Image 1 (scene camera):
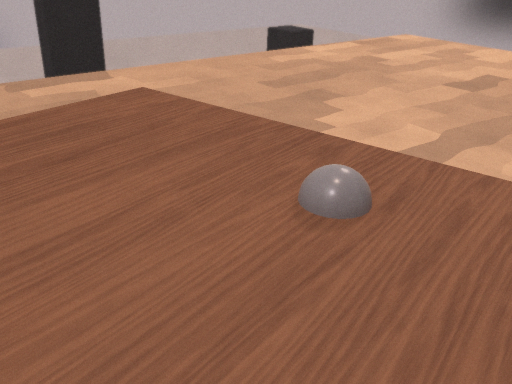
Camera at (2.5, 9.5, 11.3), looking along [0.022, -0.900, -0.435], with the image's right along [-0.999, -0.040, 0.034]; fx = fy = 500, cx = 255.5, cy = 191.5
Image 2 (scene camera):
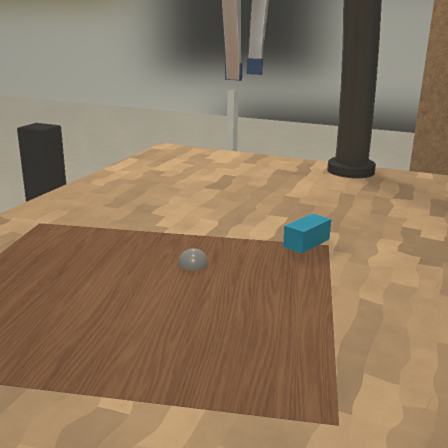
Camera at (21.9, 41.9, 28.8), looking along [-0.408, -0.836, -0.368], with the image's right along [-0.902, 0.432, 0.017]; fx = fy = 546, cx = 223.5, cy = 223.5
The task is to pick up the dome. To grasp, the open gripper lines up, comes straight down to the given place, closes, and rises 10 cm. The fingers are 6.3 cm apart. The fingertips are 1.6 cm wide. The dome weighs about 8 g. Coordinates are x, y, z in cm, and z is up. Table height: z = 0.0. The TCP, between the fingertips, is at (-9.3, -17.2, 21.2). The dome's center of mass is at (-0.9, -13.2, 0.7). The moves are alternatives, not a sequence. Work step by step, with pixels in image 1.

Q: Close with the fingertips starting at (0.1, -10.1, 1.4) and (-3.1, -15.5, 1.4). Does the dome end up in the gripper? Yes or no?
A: Open fingertips: (320, 203) and (373, 160)
Their height above the table: 1.4 cm
Way in: clear.
The fingers overlap it by 0.5 cm from their tips.
They meet a corner or a slope.
That's too steep for friction to hold.
Answer: No

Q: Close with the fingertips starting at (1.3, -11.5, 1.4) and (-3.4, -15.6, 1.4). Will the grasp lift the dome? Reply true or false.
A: Open fingertips: (292, 188) and (379, 159)
Their height above the table: 1.4 cm
Way in: clear.
The fingers overlap it by 0.5 cm from their tips.
They meet a corner or a slope.
That's too steep for friction to hold.
Answer: false
